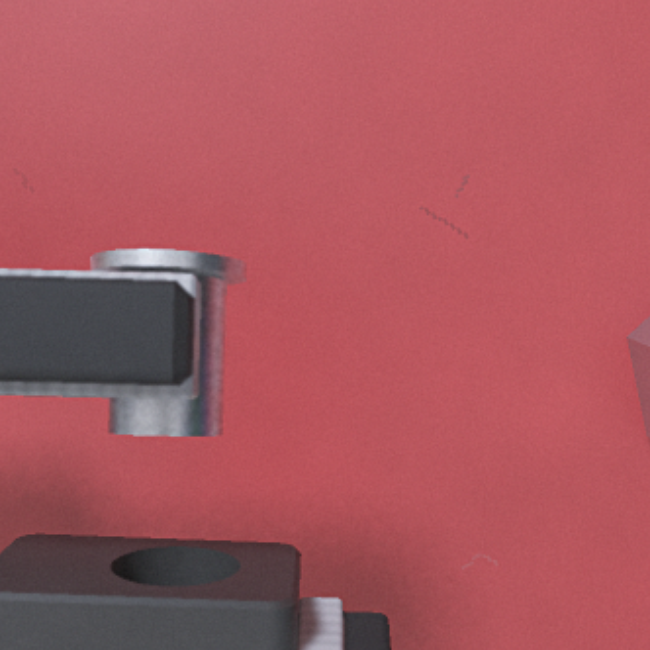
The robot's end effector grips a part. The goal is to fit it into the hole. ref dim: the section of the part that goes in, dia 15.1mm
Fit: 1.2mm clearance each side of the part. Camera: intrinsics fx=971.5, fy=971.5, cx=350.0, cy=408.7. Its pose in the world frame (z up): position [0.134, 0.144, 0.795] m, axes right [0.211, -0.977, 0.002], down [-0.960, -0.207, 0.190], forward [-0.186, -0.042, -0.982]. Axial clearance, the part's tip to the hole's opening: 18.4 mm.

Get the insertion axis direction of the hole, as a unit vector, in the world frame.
[-0.99, -0.17, 0.04]
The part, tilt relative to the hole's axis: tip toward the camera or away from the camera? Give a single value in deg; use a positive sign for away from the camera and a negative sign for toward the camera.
-9
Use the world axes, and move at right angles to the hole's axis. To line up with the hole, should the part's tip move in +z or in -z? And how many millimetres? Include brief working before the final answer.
Move right ≈ 1.7 mm, along [0.16, -0.97, -0.17]
Move away from the camera ≈ 0.8 mm, along [-0.07, 0.16, -0.98]
z: 1.7 × -0.17 + 0.8 × -0.98 = -1.1 mm
=> -z, 1.1 mm
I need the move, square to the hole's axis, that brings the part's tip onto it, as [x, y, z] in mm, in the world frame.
[0.2, -1.5, -1.1]
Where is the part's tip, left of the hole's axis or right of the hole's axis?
Left
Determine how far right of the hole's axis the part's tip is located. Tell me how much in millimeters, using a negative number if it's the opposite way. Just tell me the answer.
-1.7
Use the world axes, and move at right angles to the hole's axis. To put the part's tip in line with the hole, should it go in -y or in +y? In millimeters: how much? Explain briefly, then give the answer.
Move right ≈ 1.7 mm, along [0.16, -0.97, -0.17]
Move away from the camera ≈ 0.8 mm, along [-0.07, 0.16, -0.98]
y: 1.7 × -0.97 + 0.8 × 0.16 = -1.5 mm
=> -y, 1.5 mm
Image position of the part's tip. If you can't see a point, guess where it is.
(166, 434)
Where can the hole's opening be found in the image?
(176, 565)
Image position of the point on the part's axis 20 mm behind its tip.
(169, 284)
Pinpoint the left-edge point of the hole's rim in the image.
(110, 565)
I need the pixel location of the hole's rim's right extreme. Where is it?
(240, 564)
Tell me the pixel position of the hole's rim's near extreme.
(176, 586)
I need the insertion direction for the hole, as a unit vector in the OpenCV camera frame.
[-0.05, 0.99, 0.15]
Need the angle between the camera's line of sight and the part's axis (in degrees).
88 degrees
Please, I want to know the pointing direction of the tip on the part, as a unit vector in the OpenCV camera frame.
[-0.02, 1.00, 0.00]
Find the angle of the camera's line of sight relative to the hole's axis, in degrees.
72 degrees
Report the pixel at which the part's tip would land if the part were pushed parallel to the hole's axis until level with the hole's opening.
(163, 567)
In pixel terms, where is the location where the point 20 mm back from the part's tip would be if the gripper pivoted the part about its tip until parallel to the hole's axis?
(169, 283)
